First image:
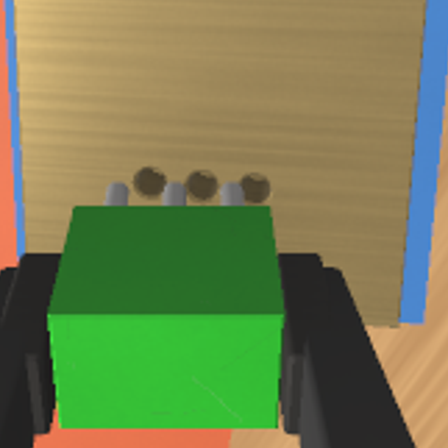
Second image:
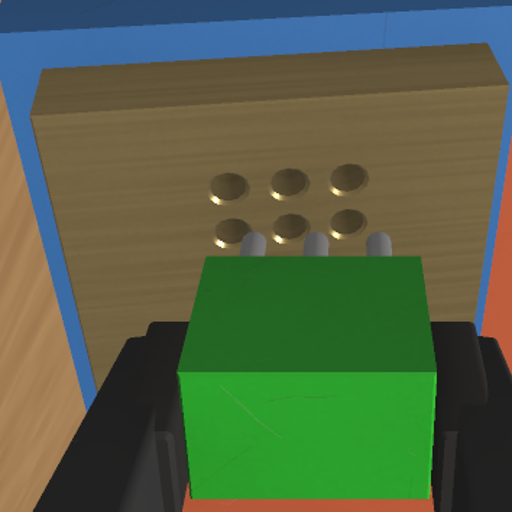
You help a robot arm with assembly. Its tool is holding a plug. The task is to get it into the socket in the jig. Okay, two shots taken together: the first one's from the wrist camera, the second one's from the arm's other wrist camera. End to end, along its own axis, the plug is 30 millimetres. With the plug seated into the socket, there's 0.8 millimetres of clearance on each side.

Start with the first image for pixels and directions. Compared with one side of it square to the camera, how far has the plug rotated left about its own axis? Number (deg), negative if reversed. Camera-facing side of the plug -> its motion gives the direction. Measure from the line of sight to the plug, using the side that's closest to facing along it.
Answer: 3

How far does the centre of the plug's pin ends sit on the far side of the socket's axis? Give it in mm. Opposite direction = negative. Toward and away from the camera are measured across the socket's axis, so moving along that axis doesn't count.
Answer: -2

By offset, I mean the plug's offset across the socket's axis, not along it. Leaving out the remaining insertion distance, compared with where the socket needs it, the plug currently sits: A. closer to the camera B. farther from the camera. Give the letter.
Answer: A

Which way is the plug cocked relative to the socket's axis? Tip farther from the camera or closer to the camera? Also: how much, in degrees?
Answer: 8° closer

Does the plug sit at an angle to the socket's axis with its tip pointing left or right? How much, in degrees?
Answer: 10° left

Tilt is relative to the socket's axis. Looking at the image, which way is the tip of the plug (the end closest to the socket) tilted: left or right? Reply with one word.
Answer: left
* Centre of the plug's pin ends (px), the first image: [175, 214]
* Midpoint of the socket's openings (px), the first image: [202, 210]
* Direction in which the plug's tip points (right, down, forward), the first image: [0.00, -0.43, 0.90]
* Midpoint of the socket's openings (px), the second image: [289, 207]
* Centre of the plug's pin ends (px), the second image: [316, 267]
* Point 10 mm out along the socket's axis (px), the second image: [295, 259]
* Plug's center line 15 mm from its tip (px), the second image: [313, 343]
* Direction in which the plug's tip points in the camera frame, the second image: [0.00, -0.43, 0.90]
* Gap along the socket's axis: 9 mm
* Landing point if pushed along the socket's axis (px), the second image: [310, 223]
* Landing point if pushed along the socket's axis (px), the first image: [184, 190]
